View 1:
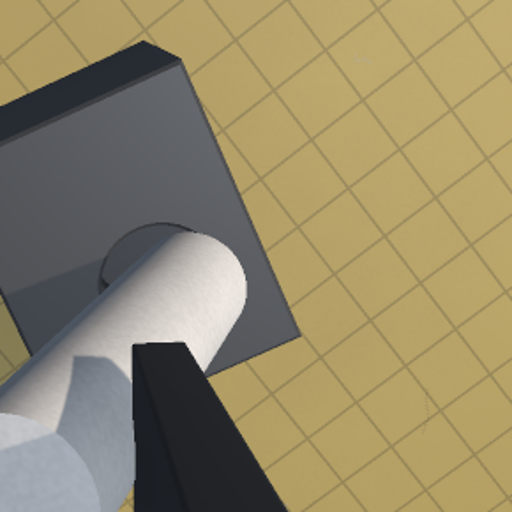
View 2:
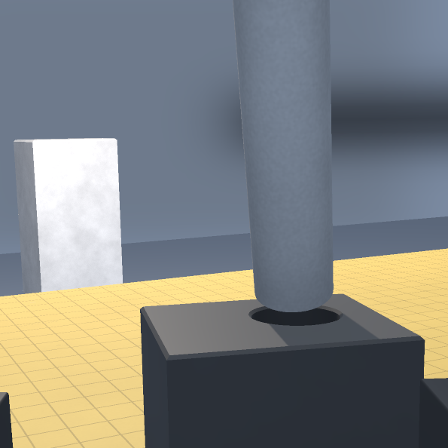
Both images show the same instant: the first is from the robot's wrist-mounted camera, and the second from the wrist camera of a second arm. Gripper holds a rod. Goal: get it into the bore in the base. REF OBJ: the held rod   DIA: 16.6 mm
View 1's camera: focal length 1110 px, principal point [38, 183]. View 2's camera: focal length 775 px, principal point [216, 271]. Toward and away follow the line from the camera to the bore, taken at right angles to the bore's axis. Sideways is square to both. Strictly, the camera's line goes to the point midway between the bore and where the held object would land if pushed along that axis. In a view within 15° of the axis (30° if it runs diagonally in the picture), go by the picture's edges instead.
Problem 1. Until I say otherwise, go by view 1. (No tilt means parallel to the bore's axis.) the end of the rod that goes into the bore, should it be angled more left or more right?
left
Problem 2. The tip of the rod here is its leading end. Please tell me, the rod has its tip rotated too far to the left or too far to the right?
Too far to the right.
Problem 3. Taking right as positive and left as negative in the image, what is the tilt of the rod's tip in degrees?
19°
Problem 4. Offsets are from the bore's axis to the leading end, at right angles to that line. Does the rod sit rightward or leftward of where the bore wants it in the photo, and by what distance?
Rightward, 4.0 mm
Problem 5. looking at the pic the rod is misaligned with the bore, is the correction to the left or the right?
to the left
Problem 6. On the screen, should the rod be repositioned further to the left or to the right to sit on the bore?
It should be repositioned further to the left.
